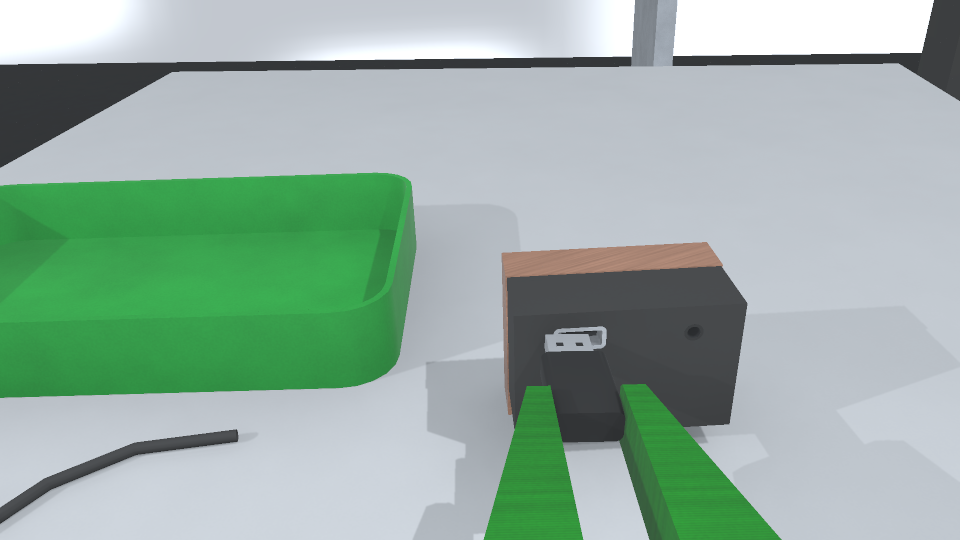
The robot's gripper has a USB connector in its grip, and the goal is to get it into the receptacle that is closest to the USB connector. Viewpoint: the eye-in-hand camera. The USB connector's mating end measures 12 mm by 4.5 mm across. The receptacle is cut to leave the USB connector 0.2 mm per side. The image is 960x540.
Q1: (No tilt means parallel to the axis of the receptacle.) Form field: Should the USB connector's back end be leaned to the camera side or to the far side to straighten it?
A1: The back end should be leaned 3° to the far side.
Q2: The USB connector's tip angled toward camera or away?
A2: away
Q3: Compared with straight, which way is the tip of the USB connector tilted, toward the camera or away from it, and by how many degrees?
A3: Away from the camera, 3°
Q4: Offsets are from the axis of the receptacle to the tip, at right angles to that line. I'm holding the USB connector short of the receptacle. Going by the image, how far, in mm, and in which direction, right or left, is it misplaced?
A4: 3.8 mm, left
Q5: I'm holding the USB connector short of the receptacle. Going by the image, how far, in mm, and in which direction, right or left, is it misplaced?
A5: 3.8 mm, left
